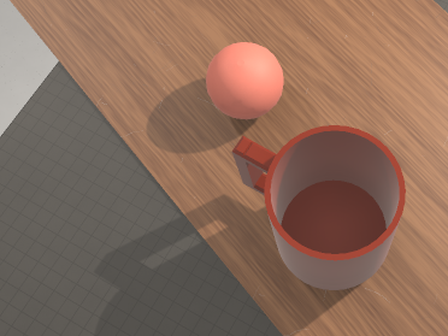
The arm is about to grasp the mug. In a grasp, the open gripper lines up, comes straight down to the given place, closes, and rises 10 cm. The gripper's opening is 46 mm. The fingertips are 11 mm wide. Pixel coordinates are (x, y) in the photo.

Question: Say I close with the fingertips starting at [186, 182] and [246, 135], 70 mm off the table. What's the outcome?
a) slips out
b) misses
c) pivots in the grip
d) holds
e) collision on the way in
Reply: a
